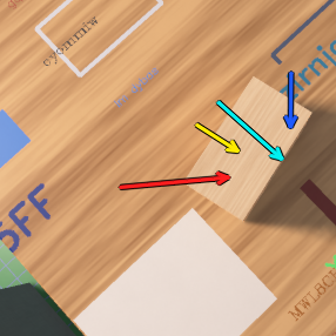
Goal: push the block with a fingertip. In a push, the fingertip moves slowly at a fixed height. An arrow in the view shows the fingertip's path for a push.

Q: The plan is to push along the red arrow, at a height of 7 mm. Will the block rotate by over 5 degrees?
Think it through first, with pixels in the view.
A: The push goes from (120, 187) to (227, 177).
In the view, it goes mostly right.
The center of mass is at (248, 153). Projected to the push's height, it's at (248, 158).
The push's line passes below the center of mass.
Pushing right, below the center of mass, turns it counterclockwise.
Answer: Yes.
